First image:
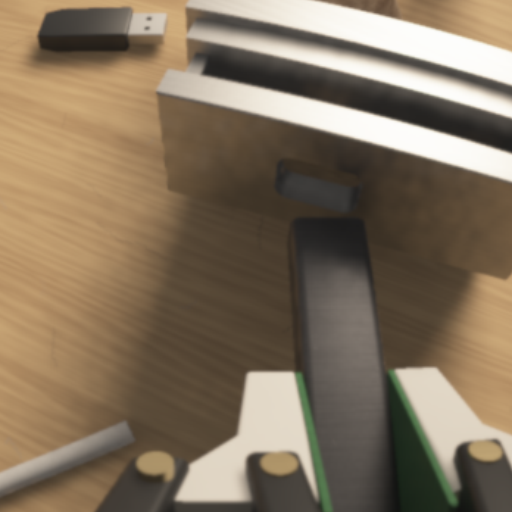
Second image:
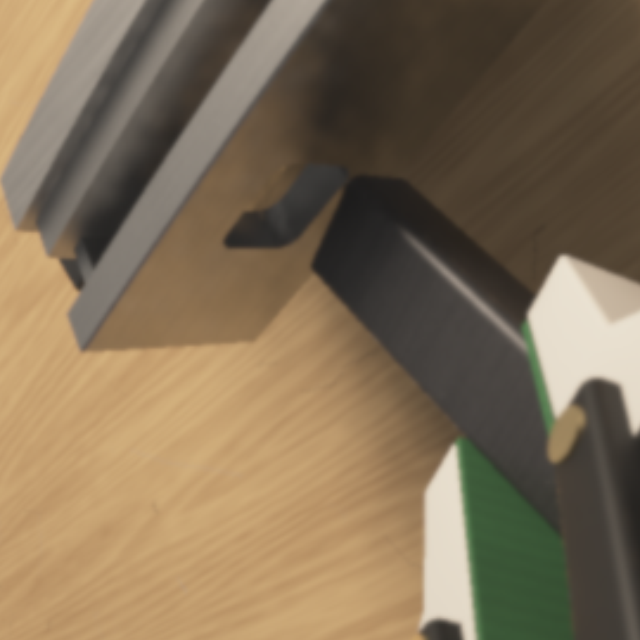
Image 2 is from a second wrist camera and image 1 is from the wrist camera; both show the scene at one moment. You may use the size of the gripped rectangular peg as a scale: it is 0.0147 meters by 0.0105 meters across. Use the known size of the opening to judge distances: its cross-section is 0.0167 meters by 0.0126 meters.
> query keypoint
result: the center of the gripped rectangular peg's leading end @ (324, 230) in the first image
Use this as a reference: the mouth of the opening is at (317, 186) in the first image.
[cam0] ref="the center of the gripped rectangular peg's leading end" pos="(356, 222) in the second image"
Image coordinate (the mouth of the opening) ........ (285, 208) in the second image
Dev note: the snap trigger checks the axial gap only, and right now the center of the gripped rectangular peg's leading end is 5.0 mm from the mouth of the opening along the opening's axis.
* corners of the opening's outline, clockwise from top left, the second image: (281, 161), (357, 167), (290, 249), (215, 249)
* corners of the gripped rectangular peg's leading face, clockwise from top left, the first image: (294, 216), (360, 217), (352, 242), (290, 242)
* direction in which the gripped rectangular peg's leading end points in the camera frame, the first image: [0.00, -0.83, 0.56]
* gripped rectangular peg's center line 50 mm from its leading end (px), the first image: (348, 485)
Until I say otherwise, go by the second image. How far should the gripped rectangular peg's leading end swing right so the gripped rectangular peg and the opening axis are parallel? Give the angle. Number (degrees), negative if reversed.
+12
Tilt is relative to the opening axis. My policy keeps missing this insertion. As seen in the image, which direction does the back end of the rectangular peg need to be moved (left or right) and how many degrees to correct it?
Left, 12 degrees
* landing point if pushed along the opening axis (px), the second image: (339, 192)
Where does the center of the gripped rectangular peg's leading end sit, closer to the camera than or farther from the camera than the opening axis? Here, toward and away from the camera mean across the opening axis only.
farther
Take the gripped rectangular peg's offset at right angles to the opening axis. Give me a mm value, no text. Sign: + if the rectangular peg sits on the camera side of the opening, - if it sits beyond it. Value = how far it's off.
-2.8
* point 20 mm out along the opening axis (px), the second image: (354, 339)
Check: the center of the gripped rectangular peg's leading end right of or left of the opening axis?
right
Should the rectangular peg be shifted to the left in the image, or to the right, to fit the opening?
It should be shifted to the left.
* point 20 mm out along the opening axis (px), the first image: (292, 273)
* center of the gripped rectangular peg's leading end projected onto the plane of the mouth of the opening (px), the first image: (330, 210)
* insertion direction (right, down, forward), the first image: [0.30, -0.82, 0.49]
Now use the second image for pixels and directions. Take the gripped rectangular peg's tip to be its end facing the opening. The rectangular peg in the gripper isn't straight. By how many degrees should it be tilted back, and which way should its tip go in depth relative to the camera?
14°, tip toward the camera
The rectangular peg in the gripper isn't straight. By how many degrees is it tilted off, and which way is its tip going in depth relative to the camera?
14°, tip away from the camera
